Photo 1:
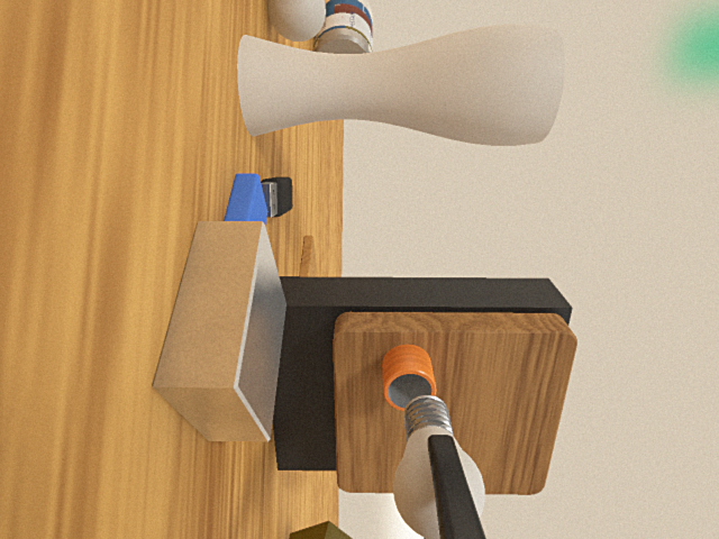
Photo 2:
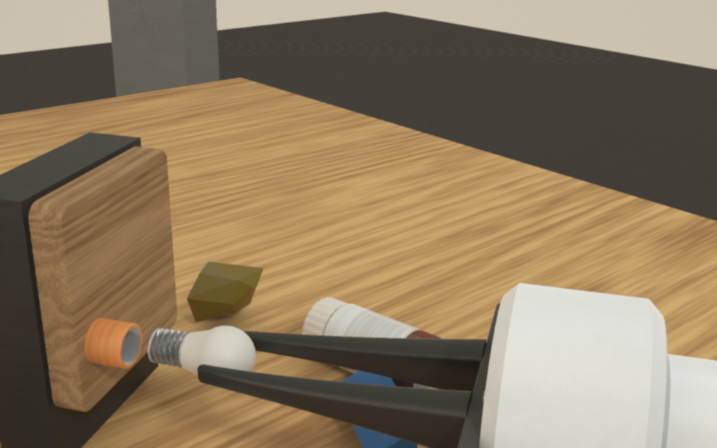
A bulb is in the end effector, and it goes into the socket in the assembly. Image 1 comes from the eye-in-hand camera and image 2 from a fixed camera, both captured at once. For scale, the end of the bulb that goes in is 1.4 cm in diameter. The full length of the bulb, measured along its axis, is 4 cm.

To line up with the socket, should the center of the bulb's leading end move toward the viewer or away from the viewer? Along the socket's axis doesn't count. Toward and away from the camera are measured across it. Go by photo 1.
away
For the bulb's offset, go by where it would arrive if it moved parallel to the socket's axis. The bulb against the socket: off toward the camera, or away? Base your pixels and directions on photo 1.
toward the camera
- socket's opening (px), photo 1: (409, 391)
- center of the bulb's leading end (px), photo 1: (425, 411)
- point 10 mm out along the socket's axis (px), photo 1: (412, 412)
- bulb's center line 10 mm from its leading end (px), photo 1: (429, 434)
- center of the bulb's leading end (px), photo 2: (155, 344)
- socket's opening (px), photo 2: (131, 346)
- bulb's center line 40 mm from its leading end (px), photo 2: (252, 361)
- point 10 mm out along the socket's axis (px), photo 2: (154, 350)
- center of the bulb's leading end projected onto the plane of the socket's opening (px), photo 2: (127, 340)
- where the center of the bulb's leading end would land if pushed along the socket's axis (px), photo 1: (421, 386)
